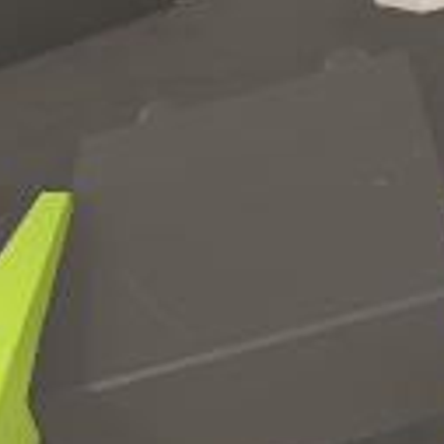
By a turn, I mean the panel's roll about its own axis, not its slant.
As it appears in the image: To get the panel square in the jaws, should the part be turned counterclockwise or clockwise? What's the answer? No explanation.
Clockwise
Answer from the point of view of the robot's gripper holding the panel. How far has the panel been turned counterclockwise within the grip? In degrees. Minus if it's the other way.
+18
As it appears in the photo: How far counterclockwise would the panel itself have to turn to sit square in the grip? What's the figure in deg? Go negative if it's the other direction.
-18
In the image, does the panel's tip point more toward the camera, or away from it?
Away
